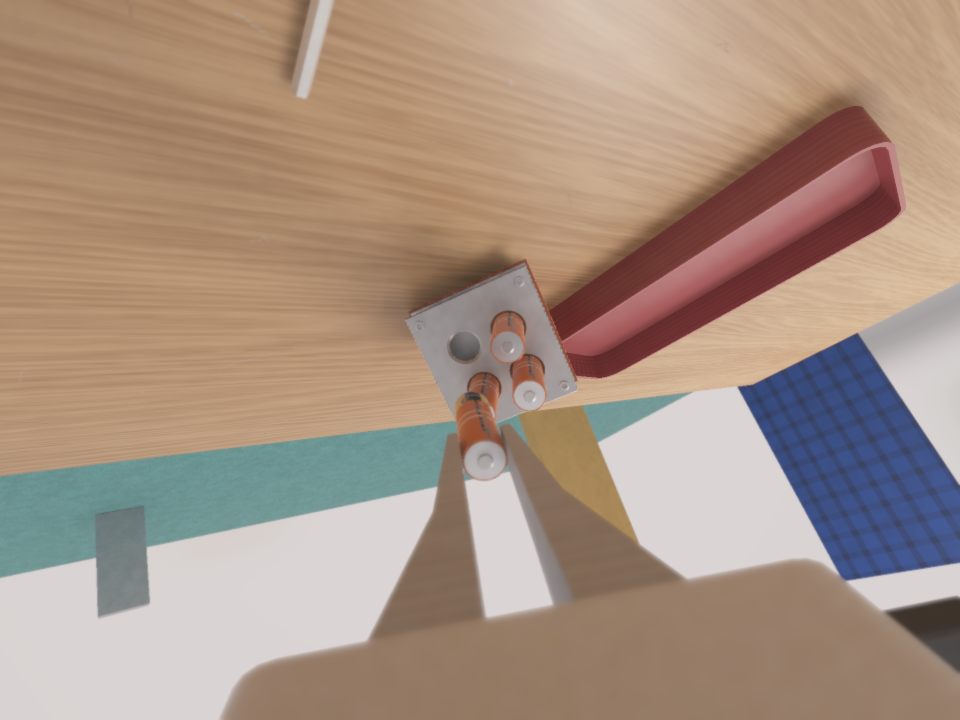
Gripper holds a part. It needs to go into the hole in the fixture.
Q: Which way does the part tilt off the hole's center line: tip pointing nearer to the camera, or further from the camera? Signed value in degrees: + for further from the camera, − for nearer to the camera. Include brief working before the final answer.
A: Tip at [471, 408]
50 mm back along its center line: [485, 460]
If it were straight, that would be at [459, 466]
The difference has a component of 11.8 px nearer to the camera
At about 2.9 px/mm, that's 11.8 / 2.9 = 4.1 mm
Its rear end leans asin(4.1 / 50) = 5° that way, so its tip points further from the camera
So: +5

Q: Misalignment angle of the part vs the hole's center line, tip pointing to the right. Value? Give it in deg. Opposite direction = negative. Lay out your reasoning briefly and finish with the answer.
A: Tip at [471, 408]
50 mm back along its center line: [485, 460]
If it were straight, that would be at [459, 466]
The difference has a component of 23.3 px to the right
At about 3.21 px/mm, that's 23.3 / 3.21 = 7.3 mm
Its rear end leans asin(7.3 / 50) = 8° that way, so its tip points to the left
So: -8

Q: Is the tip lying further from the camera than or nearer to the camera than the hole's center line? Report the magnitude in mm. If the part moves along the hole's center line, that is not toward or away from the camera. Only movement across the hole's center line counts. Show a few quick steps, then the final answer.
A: Tip at [471, 408], hole at [464, 347]
Gap along the axis ≈ 43.5 mm
Pushed straight in, it lands at [478, 375]
Its miss has a component of 23.4 px further from the camera
Scale that way ≈ 1.98 px/mm
Offset = 23.4 / 1.98 = 11.8 mm
So: Further, 11.8 mm

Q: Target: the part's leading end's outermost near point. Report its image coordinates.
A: [476, 391]

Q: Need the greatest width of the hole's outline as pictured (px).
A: 31 px

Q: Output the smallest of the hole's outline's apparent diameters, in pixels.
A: 29 px

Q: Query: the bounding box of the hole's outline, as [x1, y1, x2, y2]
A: [449, 332, 479, 361]

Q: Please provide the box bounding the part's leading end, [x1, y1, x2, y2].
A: [454, 391, 489, 424]

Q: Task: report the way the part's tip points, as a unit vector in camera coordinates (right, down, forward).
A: [-0.10, -0.24, 0.97]

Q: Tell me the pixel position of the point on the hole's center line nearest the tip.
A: [454, 374]
